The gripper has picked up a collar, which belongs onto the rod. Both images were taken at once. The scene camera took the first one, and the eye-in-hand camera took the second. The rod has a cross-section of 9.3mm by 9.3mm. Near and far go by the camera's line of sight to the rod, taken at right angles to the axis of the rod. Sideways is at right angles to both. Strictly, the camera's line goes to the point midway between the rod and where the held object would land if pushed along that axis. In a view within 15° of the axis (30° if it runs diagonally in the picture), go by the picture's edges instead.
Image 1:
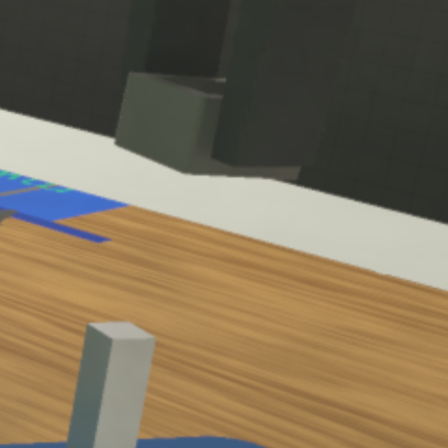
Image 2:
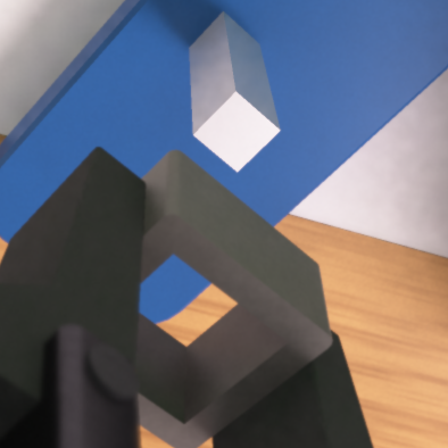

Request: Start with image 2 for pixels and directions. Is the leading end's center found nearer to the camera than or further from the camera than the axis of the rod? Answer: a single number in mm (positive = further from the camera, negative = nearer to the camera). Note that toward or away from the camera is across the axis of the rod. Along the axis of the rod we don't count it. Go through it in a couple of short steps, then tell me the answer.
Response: Image 2: leading end at (182, 270), rod at (236, 132)
Image 1: leading end at (202, 162), rod at (121, 330)
Let g be the gap along the axis, d the offset away from image 2's camera, and s the offset to the right in image 2
s ≈ -8.7 mm
In image 2 it looks 15.2 mm out along the axis: 0.41 g + 0.91 d + 0.07 s = 15.2
In image 1 it looks 33.7 mm out along the axis: 0.95 g + 0.3 d + 0.04 s = 33.7
Solving: g = 35.4 mm, d = 1.4 mm
Final answer: +1.4
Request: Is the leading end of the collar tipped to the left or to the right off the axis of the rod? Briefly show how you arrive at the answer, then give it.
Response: Leading end at (182, 270)
10 mm back along its center line: (180, 321)
If it were straight, that would be at (182, 318)
The difference has a component of 3.2 px to the left
At about 8.98 px/mm, that's 3.2 / 8.98 = 0.4 mm
Its back end leans asin(0.4 / 10) = 2° that way, so its leading end points to the right
Final answer: right
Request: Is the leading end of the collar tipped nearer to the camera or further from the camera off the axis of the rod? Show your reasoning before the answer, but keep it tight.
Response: If it were straight, the collar would be seen about 32° from end-on
It's seen about 34° from end-on
Its back end leans 34 - 32 = 2° further from the camera, so its leading end points nearer to the camera
Final answer: nearer
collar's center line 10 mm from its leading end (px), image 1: (215, 109)
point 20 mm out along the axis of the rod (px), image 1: (138, 232)
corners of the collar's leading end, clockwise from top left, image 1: (111, 144), (219, 150), (299, 181), (184, 175)
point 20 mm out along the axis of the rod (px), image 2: (245, 194)
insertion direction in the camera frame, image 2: [0.01, -0.53, 0.85]
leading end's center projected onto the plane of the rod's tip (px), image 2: (179, 147)
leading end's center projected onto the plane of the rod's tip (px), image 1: (169, 337)
